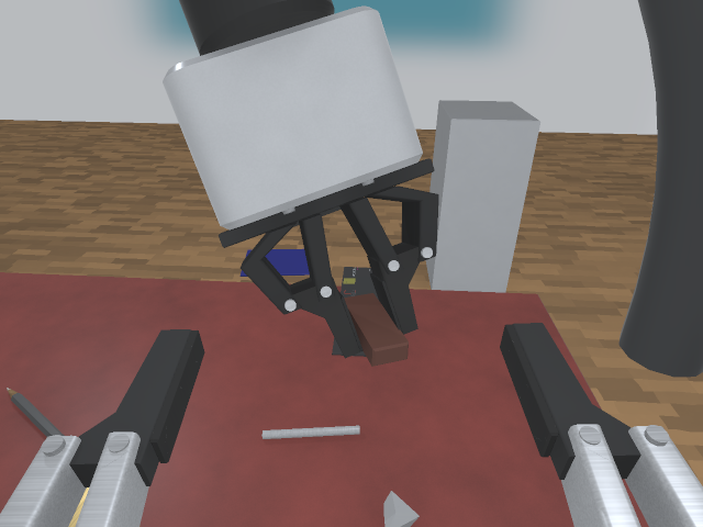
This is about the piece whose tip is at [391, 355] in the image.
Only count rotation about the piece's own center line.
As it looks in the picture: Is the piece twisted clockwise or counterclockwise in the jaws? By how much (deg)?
clockwise, 15 degrees
